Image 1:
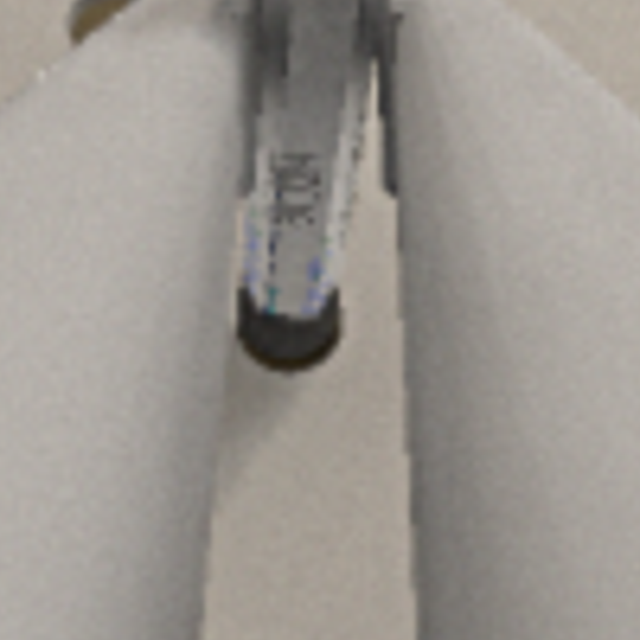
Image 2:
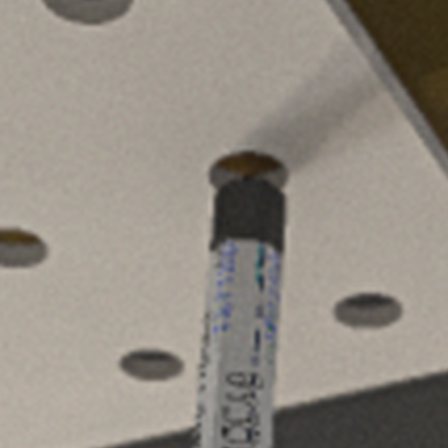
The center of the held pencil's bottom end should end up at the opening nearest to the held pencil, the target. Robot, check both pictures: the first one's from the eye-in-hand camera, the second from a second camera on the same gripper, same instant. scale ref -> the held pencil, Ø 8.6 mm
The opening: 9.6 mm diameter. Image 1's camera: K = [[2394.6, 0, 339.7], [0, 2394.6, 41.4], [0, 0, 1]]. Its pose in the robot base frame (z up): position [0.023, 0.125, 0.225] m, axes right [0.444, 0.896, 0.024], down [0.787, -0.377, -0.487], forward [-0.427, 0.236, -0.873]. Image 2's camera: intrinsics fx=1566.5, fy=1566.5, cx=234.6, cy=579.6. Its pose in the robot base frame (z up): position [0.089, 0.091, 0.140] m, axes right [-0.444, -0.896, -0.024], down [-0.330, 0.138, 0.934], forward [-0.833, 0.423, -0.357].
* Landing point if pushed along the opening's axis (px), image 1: (285, 331)
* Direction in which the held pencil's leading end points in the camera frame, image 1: [-0.07, 0.52, 0.85]
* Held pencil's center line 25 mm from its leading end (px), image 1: (301, 182)

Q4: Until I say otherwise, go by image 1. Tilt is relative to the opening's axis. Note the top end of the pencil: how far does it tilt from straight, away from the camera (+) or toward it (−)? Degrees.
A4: 2°
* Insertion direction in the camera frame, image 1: [-0.02, 0.49, 0.87]
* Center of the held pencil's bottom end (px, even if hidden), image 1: (285, 318)
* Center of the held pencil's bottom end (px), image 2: (251, 192)
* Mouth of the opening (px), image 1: (289, 322)
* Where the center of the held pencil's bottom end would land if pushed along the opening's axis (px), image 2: (251, 171)
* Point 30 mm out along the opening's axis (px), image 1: (292, 172)
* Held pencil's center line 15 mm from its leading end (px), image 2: (242, 307)
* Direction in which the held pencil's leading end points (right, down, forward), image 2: [0.07, -0.95, 0.32]
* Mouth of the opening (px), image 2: (248, 176)
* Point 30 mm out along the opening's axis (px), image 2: (242, 404)
